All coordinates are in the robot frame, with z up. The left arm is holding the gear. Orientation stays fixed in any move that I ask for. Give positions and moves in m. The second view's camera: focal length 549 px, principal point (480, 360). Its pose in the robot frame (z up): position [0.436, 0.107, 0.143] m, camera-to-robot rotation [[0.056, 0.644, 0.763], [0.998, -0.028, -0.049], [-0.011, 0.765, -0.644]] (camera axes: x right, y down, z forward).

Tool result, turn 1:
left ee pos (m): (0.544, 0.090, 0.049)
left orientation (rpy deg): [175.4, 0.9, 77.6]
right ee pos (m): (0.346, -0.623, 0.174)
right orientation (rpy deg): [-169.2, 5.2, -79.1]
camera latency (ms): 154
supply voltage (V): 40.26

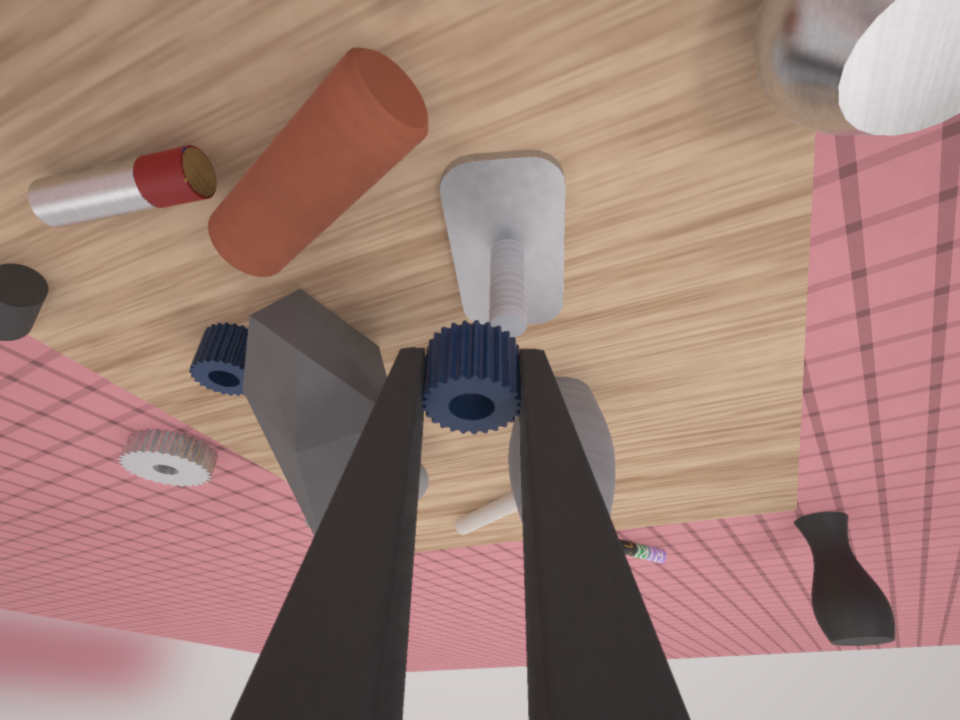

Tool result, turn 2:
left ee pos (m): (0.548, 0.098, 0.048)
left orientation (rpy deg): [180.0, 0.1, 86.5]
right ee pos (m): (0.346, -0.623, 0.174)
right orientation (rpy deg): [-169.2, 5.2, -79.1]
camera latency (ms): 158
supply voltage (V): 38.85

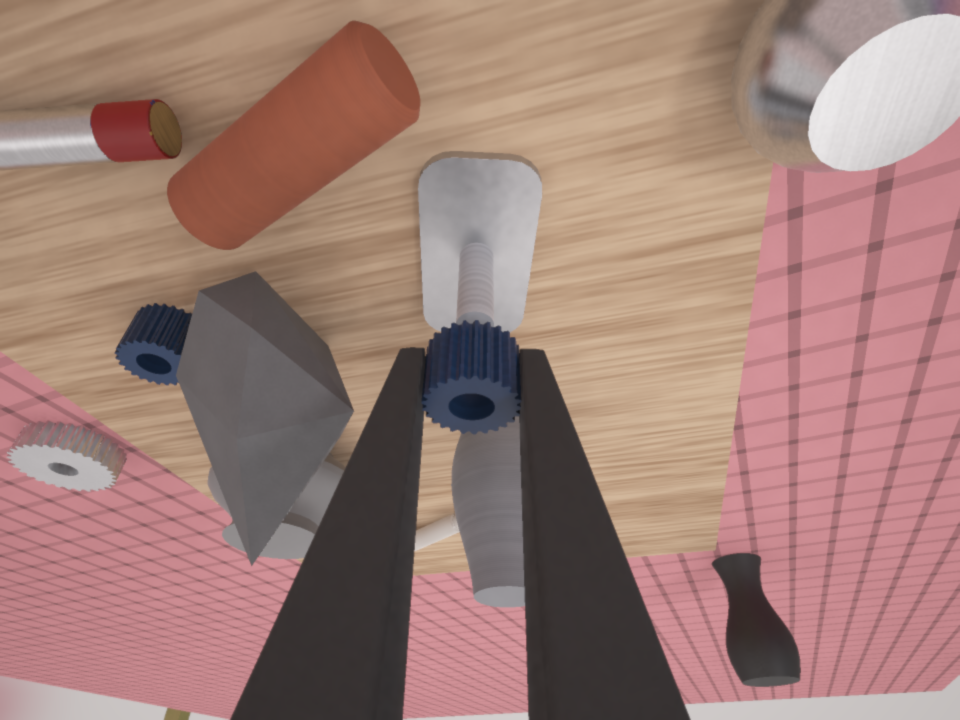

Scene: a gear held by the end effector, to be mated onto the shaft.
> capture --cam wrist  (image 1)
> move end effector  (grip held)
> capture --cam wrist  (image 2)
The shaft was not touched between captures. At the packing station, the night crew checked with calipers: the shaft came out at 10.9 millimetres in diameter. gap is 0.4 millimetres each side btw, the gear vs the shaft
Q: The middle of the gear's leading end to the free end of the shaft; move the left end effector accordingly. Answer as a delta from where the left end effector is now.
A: (0.000, 0.000, -0.010)
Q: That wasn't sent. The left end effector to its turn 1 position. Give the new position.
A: (0.544, 0.090, 0.049)
